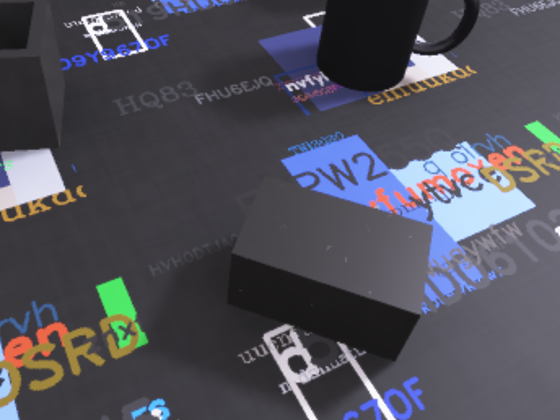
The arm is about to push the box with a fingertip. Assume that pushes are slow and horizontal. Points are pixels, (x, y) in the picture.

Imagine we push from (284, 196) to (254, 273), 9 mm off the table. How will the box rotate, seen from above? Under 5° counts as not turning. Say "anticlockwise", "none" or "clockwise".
anticlockwise
